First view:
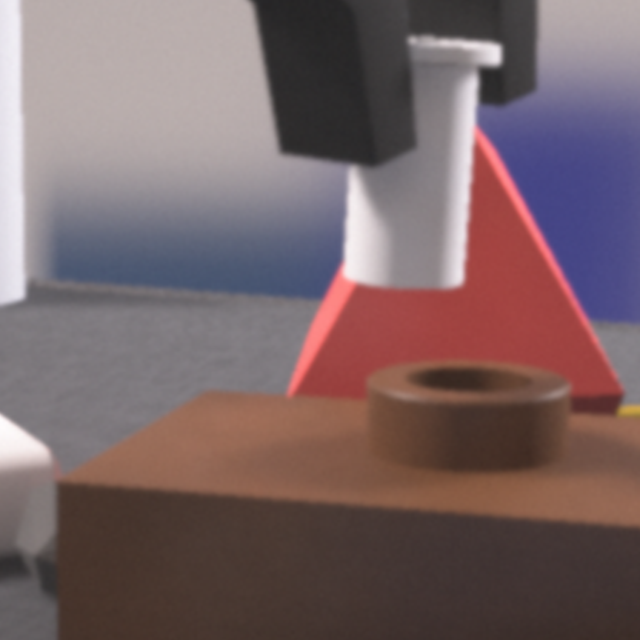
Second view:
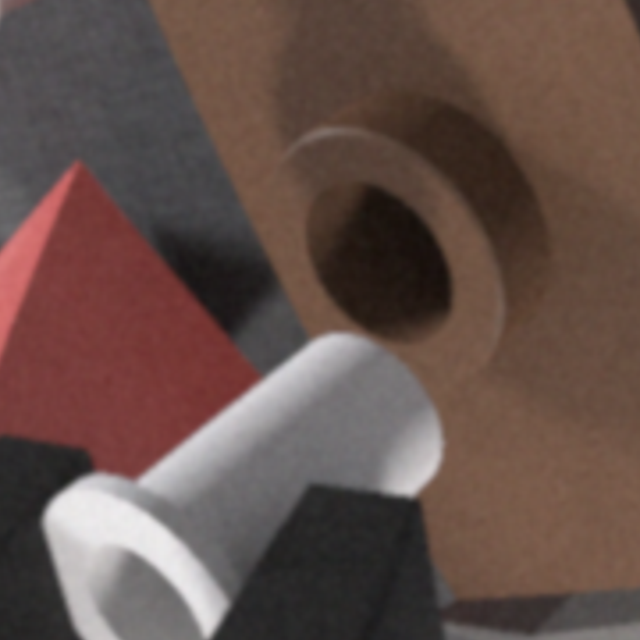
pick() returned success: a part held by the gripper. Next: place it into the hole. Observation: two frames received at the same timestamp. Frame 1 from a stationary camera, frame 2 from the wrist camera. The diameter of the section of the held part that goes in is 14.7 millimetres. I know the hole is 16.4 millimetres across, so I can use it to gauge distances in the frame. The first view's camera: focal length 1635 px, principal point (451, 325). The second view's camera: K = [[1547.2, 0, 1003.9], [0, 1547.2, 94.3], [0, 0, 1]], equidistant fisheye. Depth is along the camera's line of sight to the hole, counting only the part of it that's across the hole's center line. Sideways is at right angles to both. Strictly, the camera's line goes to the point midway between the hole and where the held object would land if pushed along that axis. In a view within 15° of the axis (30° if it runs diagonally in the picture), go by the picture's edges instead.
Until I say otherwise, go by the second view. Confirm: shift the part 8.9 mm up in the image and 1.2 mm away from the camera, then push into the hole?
Not yet. Swing the part's rear end 2 degrees down in the image and 2 degrees away from the camera, pivoting on its tip. Then make that move, and slide it straight in.
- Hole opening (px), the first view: (468, 379)
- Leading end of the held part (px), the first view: (403, 277)
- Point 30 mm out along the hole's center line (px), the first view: (475, 143)
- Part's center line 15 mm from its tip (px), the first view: (411, 157)
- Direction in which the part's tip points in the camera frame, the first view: [-0.07, 0.98, 0.20]
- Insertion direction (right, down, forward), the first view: [-0.02, 0.99, 0.17]
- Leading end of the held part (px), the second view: (367, 413)
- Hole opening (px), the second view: (377, 264)
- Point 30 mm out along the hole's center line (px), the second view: (165, 446)
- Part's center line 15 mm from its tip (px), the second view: (260, 508)
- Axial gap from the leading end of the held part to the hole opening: 13.3 mm
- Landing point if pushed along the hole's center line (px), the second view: (449, 334)
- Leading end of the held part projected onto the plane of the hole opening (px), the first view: (401, 382)

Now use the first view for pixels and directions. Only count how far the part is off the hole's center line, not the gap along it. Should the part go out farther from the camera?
Yes

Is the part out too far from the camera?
No
